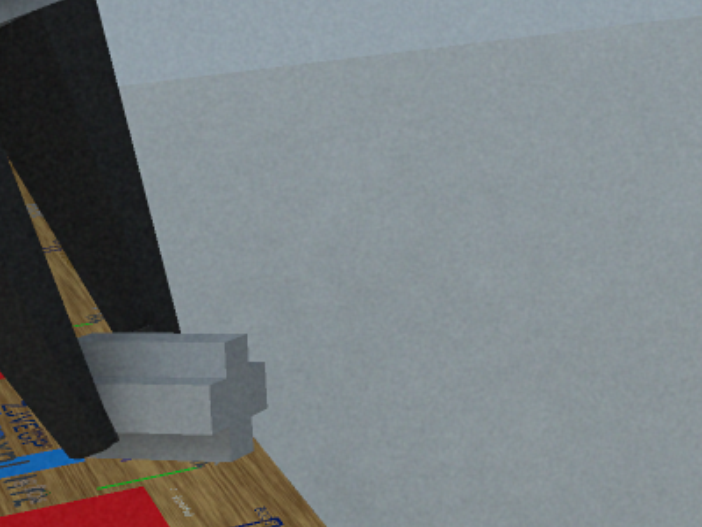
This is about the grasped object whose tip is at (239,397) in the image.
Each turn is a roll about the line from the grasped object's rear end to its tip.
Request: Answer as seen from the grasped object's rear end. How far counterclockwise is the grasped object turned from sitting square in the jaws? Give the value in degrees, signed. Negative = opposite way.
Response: 11
